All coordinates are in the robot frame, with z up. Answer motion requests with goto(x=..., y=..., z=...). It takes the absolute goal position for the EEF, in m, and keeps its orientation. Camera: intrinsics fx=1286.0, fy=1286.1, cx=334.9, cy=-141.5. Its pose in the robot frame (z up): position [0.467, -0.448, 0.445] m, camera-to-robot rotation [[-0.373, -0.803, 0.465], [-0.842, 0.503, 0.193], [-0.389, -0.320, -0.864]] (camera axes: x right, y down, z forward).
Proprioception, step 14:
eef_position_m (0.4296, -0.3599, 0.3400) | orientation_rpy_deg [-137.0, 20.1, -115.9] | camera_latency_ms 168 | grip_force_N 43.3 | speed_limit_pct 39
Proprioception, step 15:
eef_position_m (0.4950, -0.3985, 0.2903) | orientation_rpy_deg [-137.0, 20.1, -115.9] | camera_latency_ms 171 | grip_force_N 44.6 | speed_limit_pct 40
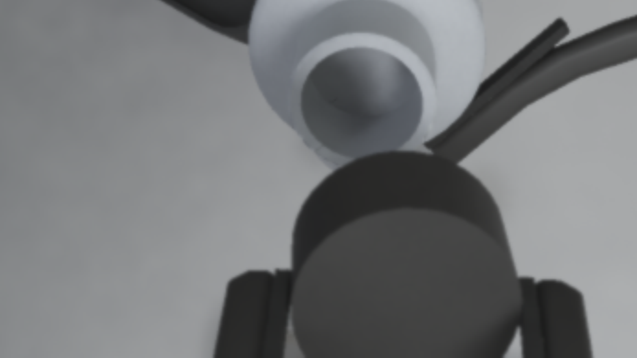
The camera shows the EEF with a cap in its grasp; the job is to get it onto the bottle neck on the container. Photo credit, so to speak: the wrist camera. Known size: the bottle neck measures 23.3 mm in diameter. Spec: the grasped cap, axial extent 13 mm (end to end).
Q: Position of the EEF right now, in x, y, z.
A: (0.4950, -0.3985, 0.2903)

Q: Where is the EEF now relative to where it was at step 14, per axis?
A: (0.0654, -0.0386, -0.0497)

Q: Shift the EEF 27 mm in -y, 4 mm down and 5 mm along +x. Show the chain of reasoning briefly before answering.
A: Now at (0.4950, -0.3985, 0.2903)
Move by (0.0050, -0.0270, -0.0040)
x: 0.4950 + 0.0050 = 0.5000
y: -0.3985 - 0.0270 = -0.4255
z: 0.2903 - 0.0040 = 0.2863
Final answer: goto(x=0.5000, y=-0.4255, z=0.2863)
